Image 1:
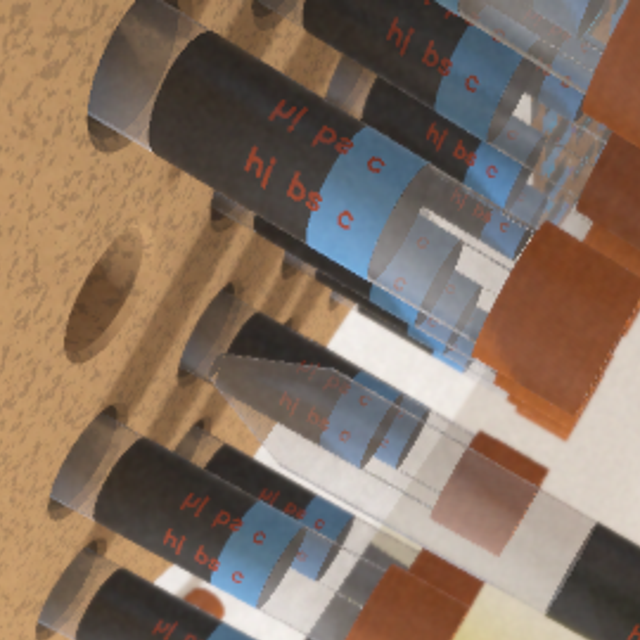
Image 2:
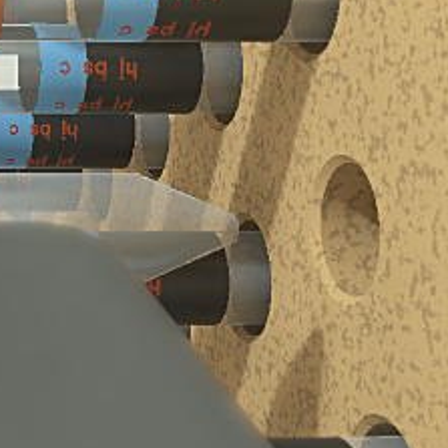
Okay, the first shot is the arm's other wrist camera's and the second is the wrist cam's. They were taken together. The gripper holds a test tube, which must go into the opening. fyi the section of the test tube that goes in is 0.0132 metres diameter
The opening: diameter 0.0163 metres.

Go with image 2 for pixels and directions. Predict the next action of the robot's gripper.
Shift the test tube 1.8 mm farther from the camera. Then slide it straight in.
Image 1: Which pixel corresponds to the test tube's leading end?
[215, 365]
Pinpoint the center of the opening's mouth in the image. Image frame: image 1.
[111, 294]
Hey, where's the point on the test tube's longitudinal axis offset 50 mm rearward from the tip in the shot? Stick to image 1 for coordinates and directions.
[588, 578]
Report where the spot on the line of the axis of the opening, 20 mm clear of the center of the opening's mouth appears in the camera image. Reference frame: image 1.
[267, 384]
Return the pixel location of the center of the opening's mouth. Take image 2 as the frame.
[342, 229]
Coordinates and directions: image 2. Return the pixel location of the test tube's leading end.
[233, 228]
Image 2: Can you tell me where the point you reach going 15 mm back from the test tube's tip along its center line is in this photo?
[110, 228]
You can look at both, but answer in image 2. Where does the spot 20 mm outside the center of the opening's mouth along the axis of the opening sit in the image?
[181, 229]
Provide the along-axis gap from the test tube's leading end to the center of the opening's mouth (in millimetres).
14.3 mm
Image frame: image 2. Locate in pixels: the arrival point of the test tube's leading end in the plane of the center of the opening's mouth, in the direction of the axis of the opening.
[349, 228]
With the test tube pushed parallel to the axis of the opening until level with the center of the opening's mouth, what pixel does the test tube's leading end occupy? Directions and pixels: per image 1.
[102, 301]
